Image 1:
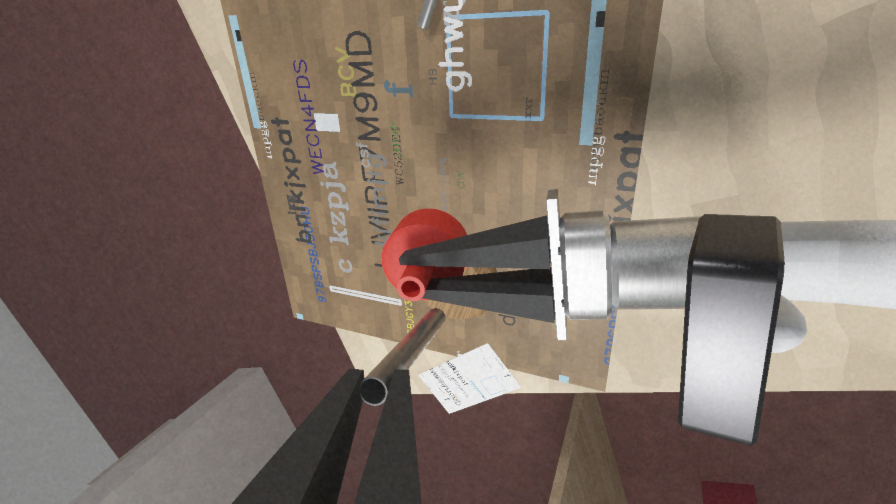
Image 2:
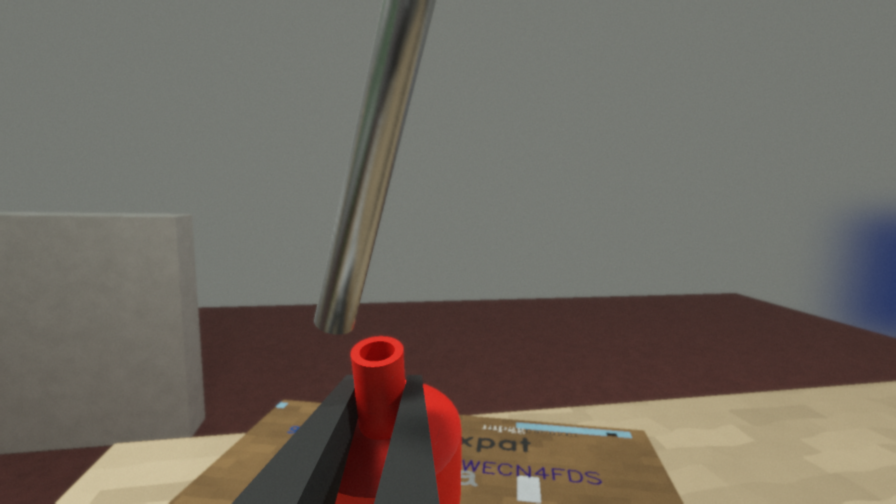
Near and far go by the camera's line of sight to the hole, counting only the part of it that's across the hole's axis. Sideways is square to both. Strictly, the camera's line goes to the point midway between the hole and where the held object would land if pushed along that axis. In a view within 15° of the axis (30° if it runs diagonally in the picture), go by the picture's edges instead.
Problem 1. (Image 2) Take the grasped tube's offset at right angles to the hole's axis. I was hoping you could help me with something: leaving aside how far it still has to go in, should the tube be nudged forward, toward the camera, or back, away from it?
back
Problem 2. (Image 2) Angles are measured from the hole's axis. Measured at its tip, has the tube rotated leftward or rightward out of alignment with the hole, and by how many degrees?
Leftward, 16.8°
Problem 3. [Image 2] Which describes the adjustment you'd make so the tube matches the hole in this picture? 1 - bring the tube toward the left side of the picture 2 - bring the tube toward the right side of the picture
2
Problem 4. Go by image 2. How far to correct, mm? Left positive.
-12 mm
